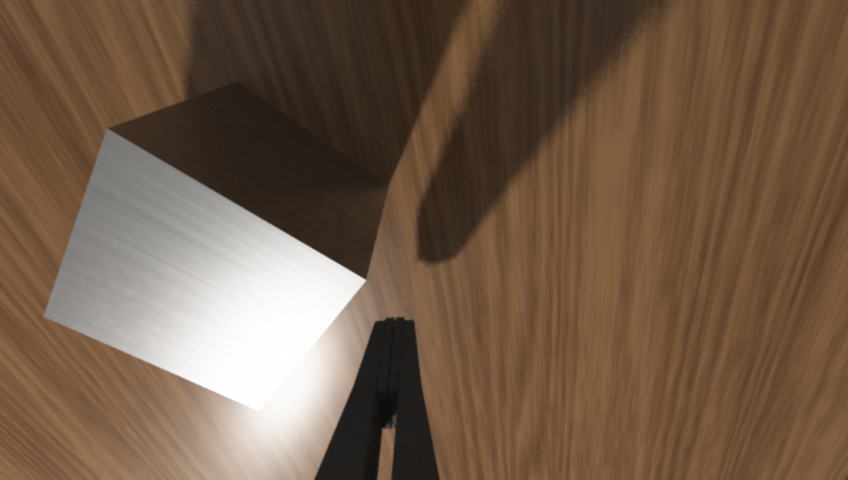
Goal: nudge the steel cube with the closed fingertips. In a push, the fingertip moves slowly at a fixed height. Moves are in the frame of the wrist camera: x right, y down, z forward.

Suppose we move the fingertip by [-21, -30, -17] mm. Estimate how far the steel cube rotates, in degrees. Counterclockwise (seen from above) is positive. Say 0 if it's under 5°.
32
